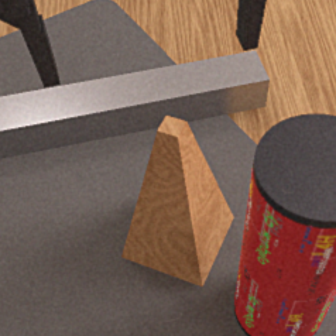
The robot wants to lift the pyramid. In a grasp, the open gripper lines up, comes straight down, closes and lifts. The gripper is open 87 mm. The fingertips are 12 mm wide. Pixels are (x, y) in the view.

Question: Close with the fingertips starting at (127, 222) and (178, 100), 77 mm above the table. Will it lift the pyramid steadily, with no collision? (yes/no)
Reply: yes
